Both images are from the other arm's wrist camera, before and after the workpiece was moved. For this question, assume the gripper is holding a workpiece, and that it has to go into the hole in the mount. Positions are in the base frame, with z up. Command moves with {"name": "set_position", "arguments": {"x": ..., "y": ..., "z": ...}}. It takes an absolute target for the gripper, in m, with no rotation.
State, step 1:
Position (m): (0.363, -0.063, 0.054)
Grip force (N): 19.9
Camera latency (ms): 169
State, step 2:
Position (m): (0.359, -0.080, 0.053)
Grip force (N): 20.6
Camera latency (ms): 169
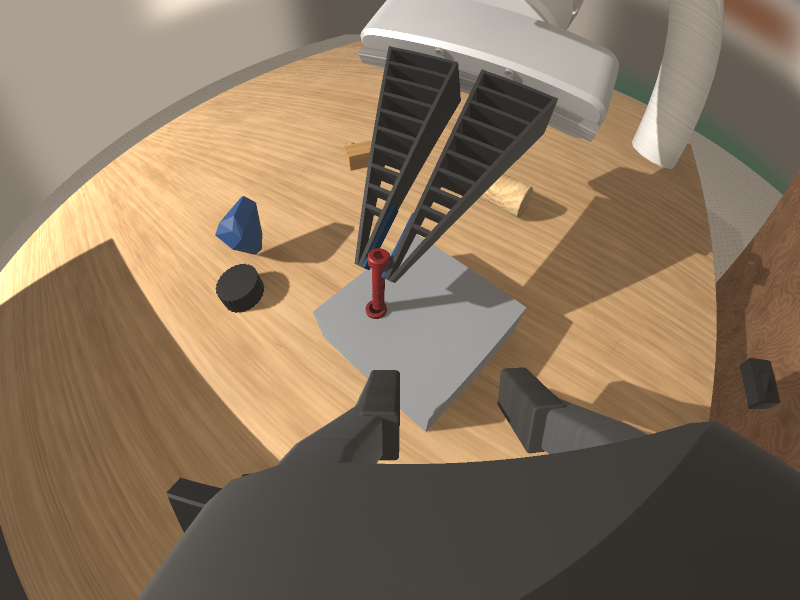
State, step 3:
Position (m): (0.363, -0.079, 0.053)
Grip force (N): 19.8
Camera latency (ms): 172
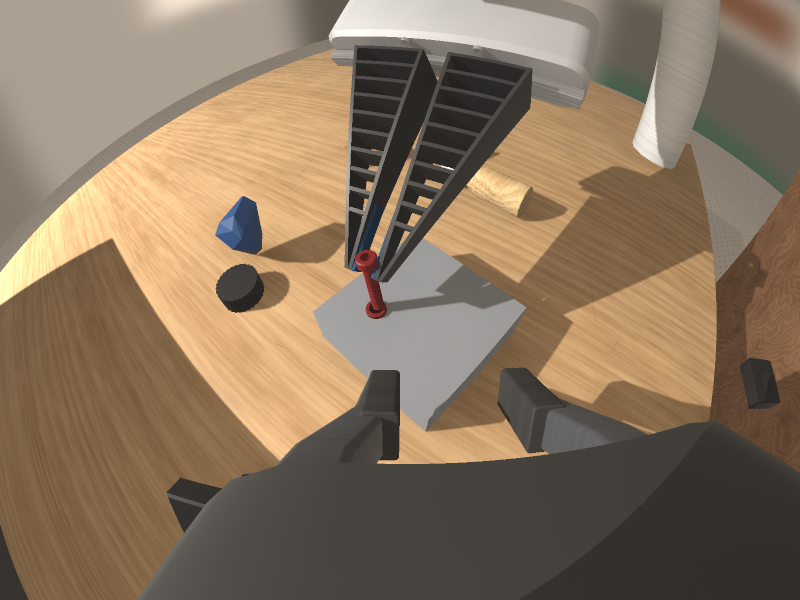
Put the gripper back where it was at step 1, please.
{"name": "set_position", "arguments": {"x": 0.363, "y": -0.063, "z": 0.054}}
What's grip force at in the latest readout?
19.8 N
